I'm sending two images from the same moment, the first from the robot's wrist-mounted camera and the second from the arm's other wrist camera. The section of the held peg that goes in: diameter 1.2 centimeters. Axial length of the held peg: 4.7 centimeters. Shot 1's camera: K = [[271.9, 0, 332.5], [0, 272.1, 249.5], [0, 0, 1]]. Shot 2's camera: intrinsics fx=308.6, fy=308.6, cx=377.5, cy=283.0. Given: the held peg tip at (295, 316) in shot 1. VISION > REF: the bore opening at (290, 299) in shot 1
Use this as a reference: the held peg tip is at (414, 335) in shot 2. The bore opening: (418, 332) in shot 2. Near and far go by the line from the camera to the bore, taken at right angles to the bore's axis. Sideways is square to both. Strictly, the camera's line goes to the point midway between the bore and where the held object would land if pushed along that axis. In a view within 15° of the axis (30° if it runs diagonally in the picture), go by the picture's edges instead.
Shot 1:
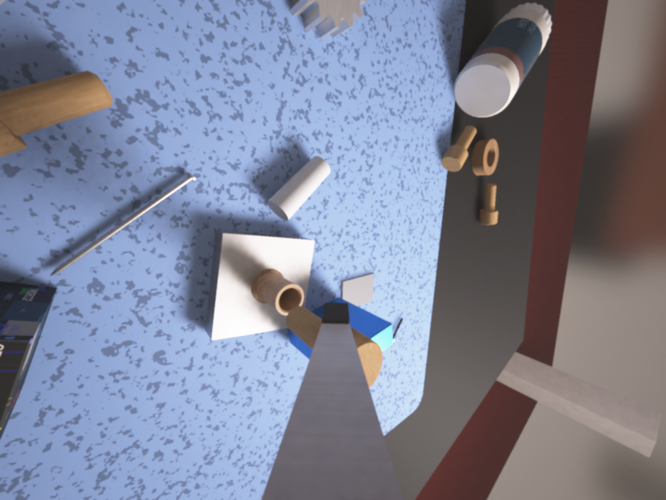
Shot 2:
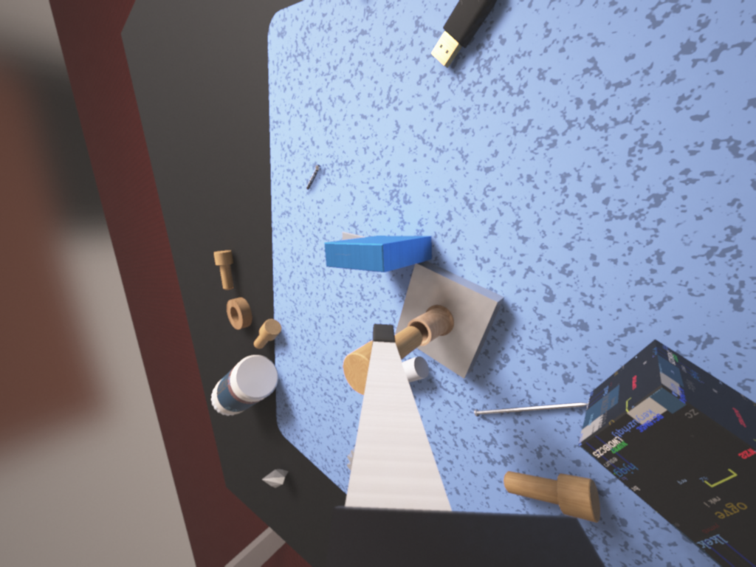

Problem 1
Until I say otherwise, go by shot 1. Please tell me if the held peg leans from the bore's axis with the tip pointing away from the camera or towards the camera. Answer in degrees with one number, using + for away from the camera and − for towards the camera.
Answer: 3

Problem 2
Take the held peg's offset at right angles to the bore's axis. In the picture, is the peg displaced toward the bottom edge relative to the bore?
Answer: Yes
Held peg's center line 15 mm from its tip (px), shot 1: (312, 329)
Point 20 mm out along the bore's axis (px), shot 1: (312, 314)
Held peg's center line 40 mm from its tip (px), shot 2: (369, 367)
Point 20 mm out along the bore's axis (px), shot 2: (399, 344)
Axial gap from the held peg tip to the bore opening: 11.5 mm
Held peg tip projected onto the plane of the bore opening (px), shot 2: (425, 329)
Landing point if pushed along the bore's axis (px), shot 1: (283, 308)
